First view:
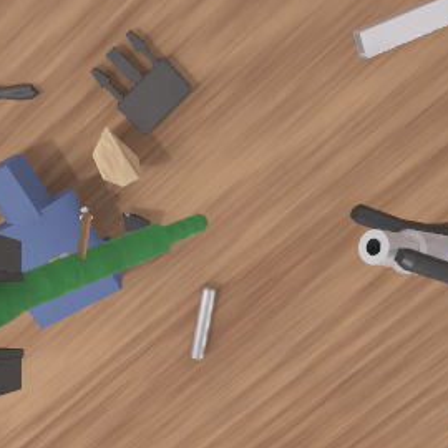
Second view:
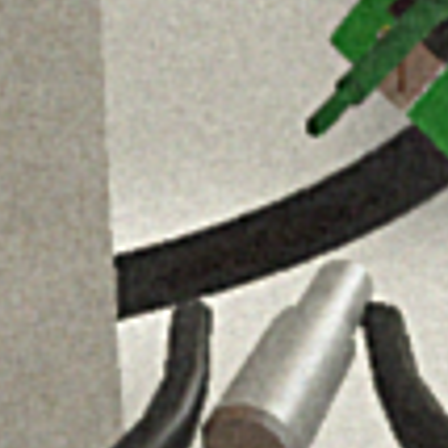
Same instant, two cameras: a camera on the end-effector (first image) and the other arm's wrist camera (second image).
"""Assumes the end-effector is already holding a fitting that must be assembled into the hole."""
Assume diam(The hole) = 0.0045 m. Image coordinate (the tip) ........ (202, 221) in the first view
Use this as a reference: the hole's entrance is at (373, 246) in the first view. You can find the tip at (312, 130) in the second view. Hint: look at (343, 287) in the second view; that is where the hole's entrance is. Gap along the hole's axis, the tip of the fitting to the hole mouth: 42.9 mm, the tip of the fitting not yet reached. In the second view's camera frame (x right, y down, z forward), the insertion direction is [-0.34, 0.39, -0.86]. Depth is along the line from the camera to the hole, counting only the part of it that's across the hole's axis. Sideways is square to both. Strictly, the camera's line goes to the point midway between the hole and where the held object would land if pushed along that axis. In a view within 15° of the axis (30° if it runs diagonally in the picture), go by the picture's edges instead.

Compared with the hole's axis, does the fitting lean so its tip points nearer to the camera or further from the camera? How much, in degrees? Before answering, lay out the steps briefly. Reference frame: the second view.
Tip at (312, 130)
50 mm back along its center line: (425, 13)
If it were straight, that would be at (373, 61)
The difference has a component of 73.9 px nearer to the camera
At about 4.3 px/mm, that's 73.9 / 4.3 = 17.2 mm
Its tail end leans asin(17.2 / 50) = 20° that way, so its tip points further from the camera
=> 20° further
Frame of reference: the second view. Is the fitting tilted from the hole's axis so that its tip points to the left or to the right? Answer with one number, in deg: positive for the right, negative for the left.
-4
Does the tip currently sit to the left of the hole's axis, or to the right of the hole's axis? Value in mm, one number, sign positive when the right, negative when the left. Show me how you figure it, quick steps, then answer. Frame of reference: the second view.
Tip at (312, 130), hole at (343, 287)
Gap along the axis ≈ 42.9 mm
Pushed straight in, it lands at (230, 222)
Its miss has a component of 129.2 px to the left
Scale that way ≈ 6.93 px/mm
Offset = 129.2 / 6.93 = 18.6 mm
=> -18.6
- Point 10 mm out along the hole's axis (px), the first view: (351, 244)
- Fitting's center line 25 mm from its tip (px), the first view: (123, 252)
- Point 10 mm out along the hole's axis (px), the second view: (360, 257)
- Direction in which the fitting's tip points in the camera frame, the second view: [-0.54, 0.56, -0.63]
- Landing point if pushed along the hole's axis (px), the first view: (315, 236)
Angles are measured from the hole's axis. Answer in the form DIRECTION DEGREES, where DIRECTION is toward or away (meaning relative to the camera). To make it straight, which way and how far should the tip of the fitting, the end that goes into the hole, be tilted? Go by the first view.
toward 6
